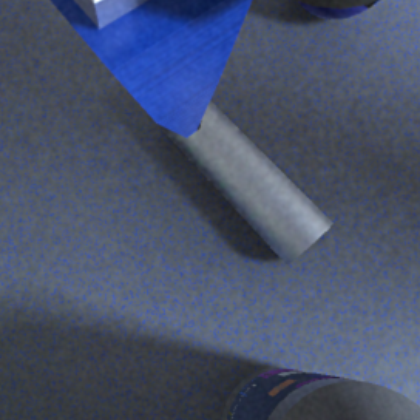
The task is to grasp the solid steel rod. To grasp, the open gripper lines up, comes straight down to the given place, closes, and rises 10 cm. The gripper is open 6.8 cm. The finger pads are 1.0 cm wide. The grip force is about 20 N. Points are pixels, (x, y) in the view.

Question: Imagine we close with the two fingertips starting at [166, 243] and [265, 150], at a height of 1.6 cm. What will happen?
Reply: It's held firmly, and lifts cleanly.
